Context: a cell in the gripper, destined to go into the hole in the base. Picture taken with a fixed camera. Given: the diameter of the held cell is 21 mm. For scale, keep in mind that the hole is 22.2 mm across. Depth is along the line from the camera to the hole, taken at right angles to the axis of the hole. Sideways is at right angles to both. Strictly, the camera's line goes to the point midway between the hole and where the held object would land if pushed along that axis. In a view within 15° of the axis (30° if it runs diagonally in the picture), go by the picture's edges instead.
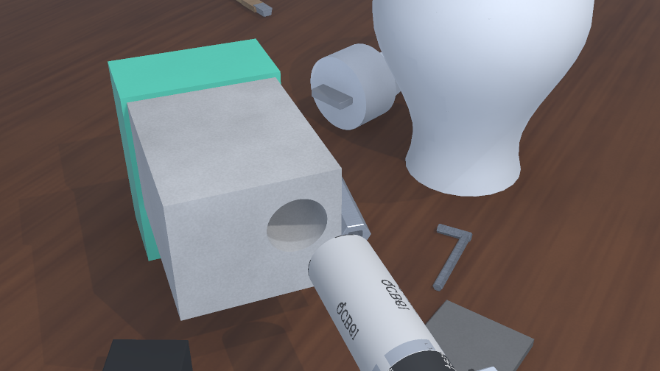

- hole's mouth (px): (297, 225)
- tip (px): (339, 261)
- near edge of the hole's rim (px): (284, 204)
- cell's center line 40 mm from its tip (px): (396, 353)
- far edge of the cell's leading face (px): (351, 281)
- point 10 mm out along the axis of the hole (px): (307, 242)
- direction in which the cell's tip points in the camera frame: [-0.37, -0.54, 0.76]
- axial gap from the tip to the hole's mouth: 35.3 mm
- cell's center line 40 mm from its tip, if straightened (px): (395, 353)
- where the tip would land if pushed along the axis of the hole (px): (301, 198)
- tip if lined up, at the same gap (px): (334, 290)
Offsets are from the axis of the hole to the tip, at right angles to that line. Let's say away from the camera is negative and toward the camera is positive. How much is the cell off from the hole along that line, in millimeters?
+9.5 mm
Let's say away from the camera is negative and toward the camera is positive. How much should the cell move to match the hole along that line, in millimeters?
-9.5 mm
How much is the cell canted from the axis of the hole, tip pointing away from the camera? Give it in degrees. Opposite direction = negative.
-1
